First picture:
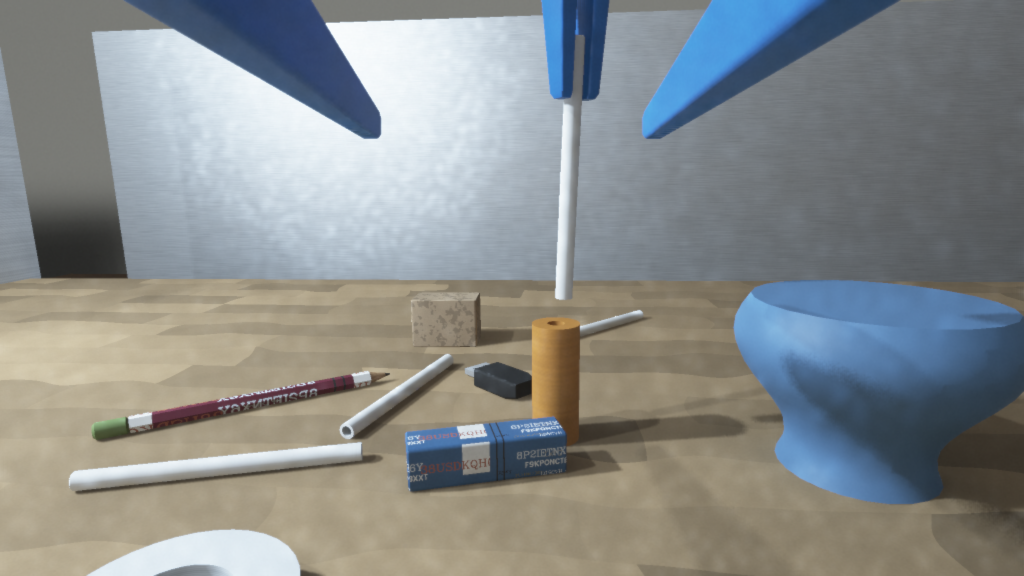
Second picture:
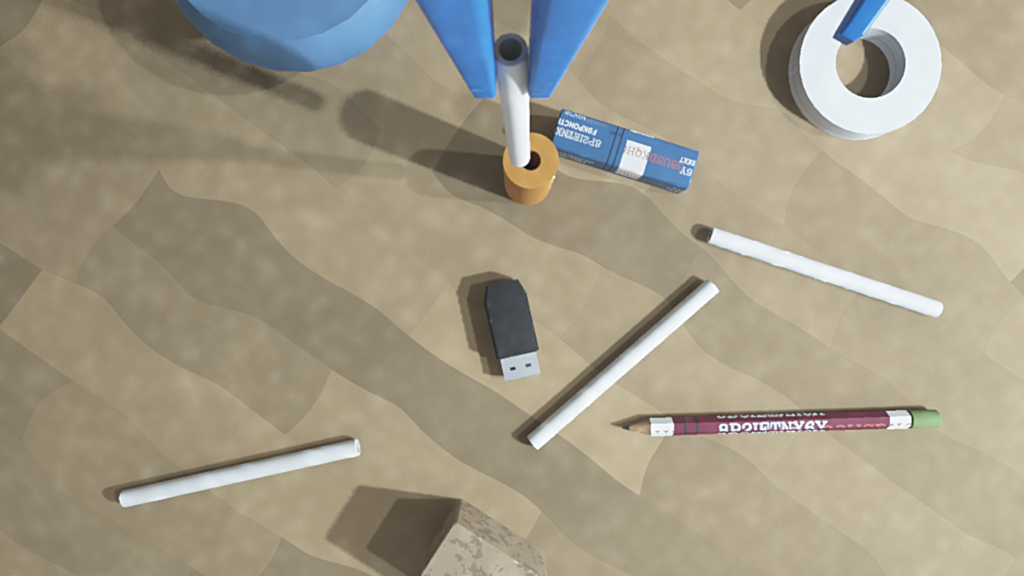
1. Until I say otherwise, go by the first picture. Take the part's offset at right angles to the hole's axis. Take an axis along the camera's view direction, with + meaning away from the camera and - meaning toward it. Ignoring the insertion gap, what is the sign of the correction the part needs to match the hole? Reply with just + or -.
-

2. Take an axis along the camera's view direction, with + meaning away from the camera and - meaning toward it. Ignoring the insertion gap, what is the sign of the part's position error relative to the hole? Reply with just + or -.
+

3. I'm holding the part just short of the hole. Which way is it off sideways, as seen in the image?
Right.

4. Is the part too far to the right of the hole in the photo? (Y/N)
Y

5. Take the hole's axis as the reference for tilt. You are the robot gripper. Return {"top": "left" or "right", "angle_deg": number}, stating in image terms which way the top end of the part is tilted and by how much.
{"top": "right", "angle_deg": 2}
